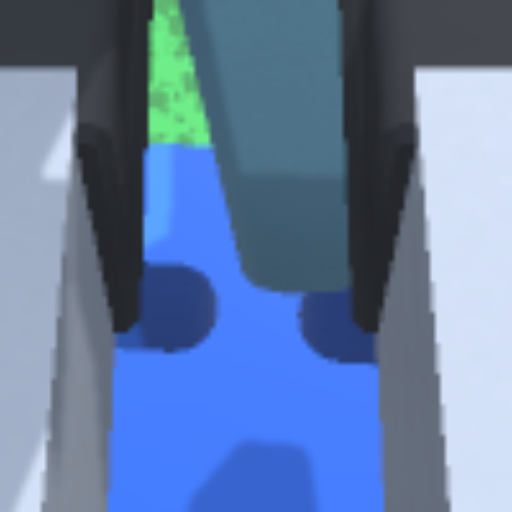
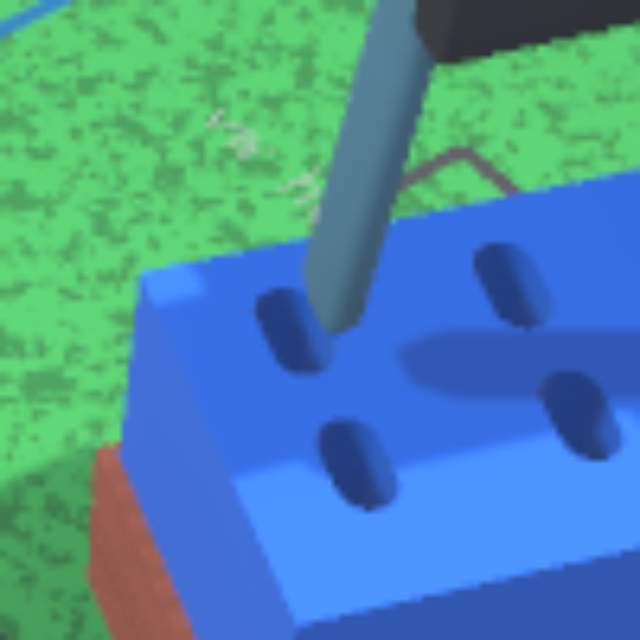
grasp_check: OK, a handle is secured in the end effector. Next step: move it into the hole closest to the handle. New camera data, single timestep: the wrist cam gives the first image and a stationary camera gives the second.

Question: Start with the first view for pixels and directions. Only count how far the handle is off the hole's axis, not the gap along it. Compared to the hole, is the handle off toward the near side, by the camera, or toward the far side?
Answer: Toward the near side, 1 mm.
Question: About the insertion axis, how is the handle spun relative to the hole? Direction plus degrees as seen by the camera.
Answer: CCW 3.8°
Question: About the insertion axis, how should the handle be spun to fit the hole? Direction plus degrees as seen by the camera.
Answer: CW 3.8°
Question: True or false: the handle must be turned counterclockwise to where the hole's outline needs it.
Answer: False
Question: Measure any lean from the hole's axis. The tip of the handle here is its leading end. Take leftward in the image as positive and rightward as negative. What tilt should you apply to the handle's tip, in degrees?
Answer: 4.2°
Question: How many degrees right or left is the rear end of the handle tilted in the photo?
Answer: 4.2° left.
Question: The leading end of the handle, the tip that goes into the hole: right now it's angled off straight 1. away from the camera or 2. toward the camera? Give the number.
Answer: 1
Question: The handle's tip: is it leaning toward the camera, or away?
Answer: away
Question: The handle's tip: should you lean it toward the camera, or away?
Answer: toward
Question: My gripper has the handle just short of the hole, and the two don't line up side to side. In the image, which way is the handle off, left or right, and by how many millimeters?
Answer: Left, 6 mm
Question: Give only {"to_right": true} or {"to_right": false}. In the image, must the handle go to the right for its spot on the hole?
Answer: {"to_right": true}
